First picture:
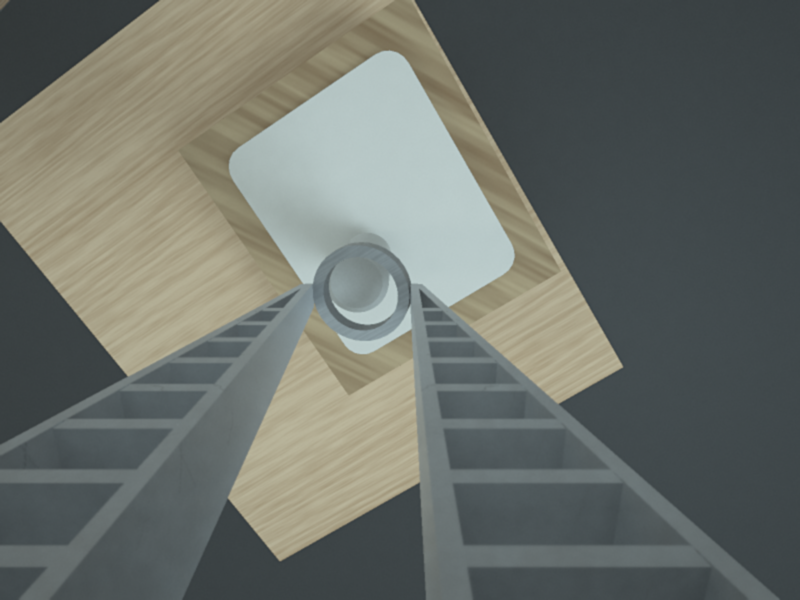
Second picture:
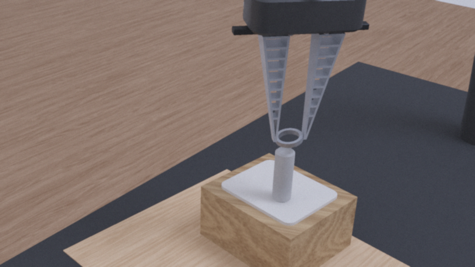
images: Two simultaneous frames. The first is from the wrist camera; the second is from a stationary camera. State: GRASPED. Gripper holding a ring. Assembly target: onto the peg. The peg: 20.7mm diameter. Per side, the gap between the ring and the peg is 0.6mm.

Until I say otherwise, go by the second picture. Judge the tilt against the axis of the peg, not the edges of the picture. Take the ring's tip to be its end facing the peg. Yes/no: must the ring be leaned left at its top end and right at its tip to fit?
no
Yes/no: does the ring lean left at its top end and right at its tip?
yes
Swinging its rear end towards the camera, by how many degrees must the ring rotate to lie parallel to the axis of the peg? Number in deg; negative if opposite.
-7
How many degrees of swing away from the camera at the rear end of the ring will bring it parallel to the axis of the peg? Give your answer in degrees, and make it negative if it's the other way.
7
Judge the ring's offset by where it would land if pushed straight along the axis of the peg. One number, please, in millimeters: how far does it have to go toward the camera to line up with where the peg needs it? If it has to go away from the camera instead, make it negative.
+1.5 mm
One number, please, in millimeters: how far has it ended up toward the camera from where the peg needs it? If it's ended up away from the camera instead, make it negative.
-1.5 mm
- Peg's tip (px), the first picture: (356, 282)
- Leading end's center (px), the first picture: (364, 289)
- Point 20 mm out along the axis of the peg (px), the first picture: (350, 296)
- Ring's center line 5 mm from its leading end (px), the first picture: (360, 294)
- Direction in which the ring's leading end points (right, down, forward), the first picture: [0.17, -0.29, 0.94]
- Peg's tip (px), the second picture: (285, 150)
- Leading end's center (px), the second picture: (289, 140)
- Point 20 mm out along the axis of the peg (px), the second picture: (286, 133)
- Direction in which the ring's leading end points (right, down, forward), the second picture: [0.12, 0.83, 0.55]
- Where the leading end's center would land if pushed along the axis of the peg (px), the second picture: (288, 150)
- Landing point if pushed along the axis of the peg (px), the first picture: (367, 281)
